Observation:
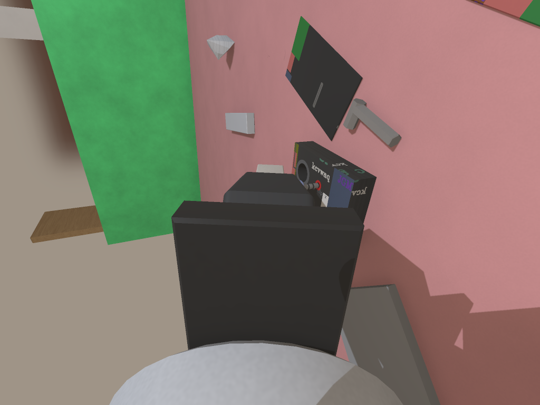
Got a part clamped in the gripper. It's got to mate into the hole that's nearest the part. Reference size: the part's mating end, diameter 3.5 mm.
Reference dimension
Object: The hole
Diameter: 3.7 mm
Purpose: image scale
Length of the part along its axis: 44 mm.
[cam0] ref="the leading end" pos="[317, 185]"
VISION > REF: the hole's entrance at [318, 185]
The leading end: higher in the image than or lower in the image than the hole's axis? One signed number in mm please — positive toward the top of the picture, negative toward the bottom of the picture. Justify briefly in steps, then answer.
Leading end at [317, 185], hole at [318, 185]
Gap along the axis ≈ 0.2 mm
Pushed straight in, it lands at [318, 185]
Its miss has a component of 0.1 px toward the bottom of the picture
Scale that way ≈ 1.48 px/mm
Offset = 0.1 / 1.48 = 0.1 mm
So: -0.1
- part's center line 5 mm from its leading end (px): [311, 186]
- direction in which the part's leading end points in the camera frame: [0.90, -0.14, 0.41]
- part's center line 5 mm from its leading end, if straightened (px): [311, 186]
